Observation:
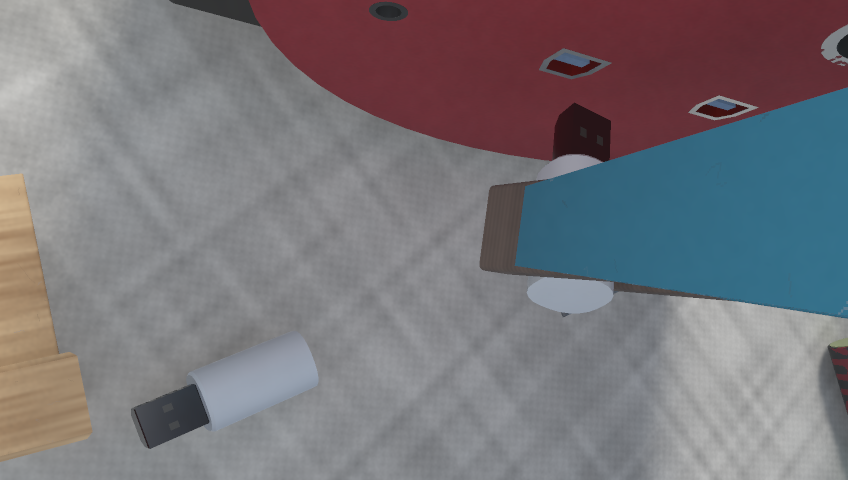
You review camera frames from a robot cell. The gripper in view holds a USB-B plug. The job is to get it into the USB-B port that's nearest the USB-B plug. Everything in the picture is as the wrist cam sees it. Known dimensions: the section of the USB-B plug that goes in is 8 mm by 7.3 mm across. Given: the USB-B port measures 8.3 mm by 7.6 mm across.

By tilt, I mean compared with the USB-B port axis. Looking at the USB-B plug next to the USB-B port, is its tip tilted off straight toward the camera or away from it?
Its tip is tilted off away from the camera.

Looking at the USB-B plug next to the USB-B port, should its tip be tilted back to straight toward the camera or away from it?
Its tip should be tilted back toward the camera.

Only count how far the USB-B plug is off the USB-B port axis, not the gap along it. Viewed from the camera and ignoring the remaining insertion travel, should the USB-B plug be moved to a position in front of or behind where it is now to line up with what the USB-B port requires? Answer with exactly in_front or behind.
behind

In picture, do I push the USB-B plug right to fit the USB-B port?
No

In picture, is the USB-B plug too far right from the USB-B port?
Yes

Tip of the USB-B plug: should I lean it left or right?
Left.
